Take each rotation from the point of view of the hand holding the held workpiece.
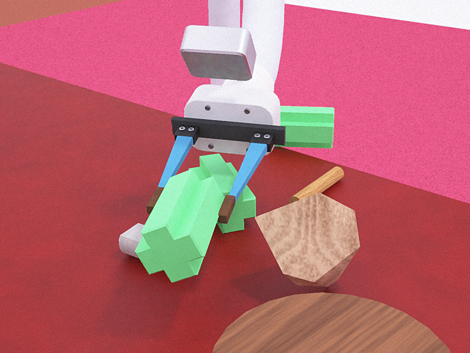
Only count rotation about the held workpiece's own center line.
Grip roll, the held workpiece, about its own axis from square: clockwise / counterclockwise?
clockwise

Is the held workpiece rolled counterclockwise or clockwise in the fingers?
clockwise
